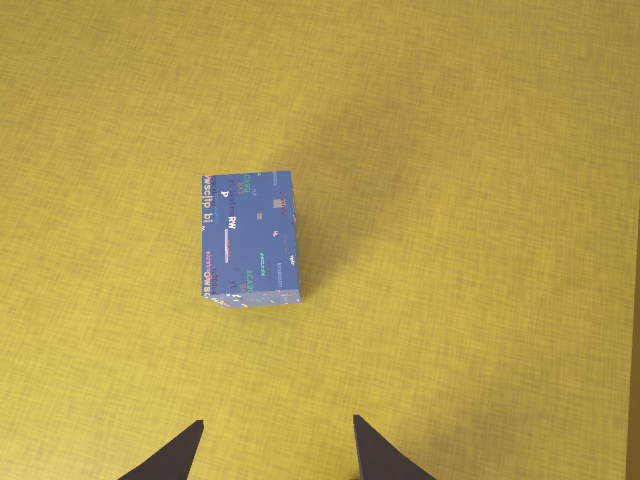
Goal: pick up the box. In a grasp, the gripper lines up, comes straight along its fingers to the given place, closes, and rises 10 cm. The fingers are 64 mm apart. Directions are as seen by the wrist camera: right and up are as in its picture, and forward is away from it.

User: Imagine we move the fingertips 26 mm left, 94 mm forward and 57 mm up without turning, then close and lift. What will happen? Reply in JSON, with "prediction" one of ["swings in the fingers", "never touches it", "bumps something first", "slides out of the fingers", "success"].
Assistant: {"prediction": "success"}

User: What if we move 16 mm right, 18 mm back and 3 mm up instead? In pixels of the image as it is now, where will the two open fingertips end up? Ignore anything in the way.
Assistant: (231, 437) and (398, 431)

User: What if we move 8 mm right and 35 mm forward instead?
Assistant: (239, 392) and (363, 388)

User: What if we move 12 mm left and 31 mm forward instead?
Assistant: (198, 395) and (325, 391)

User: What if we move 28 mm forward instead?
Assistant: (219, 398) and (348, 394)

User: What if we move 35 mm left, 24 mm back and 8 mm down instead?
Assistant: (92, 472) and (265, 466)

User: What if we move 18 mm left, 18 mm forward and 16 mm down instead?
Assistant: (176, 440) and (312, 435)

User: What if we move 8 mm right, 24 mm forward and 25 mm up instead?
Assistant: (233, 351) and (365, 346)

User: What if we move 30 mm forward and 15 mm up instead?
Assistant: (220, 365) and (348, 361)
